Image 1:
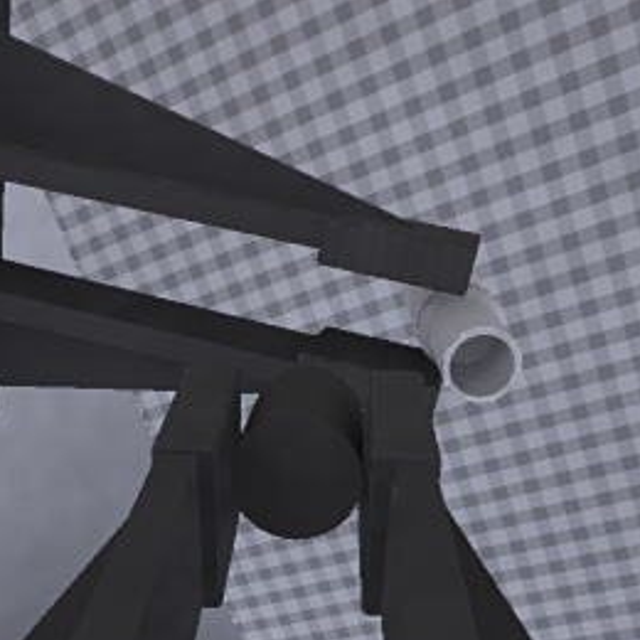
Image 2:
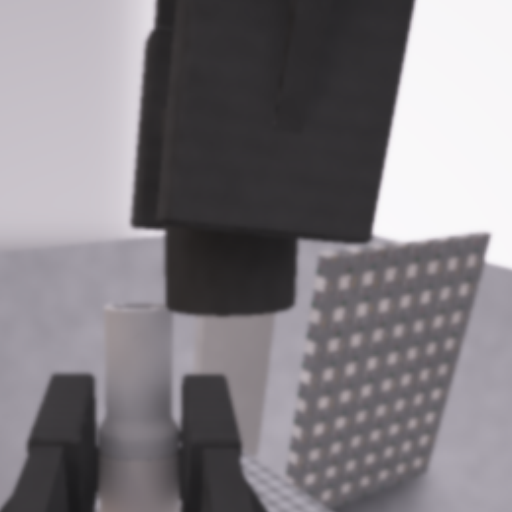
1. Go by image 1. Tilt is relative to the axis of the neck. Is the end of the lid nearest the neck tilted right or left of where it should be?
right
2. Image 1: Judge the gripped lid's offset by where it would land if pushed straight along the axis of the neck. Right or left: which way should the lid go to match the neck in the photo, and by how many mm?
Right, 28 mm
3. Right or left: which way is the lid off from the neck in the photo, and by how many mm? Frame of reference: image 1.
Left, 28 mm
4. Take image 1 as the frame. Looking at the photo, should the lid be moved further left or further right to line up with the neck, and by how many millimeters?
Further right, 28 mm
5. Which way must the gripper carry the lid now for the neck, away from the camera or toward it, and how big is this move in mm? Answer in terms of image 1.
Toward the camera, 2 mm.
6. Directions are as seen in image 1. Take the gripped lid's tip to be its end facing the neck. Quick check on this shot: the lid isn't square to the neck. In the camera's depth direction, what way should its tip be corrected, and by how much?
Toward the camera, 3°
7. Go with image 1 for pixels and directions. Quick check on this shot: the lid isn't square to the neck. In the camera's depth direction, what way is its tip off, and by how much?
Away from the camera, 3°
